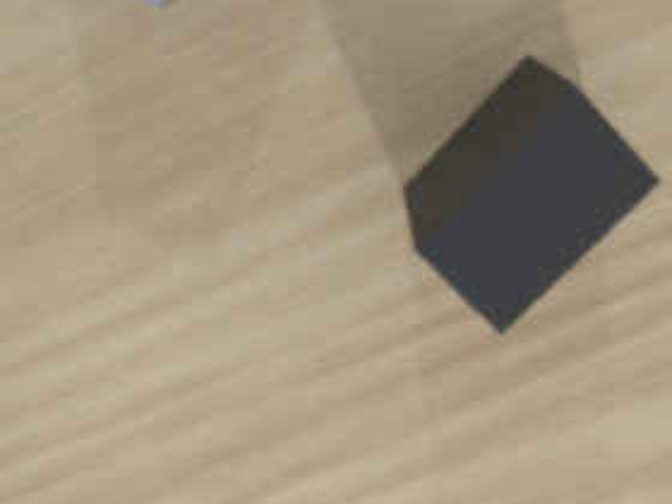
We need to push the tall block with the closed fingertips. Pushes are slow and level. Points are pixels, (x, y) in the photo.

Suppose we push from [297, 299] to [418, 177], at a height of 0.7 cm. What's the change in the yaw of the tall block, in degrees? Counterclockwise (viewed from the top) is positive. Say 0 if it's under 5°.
-12
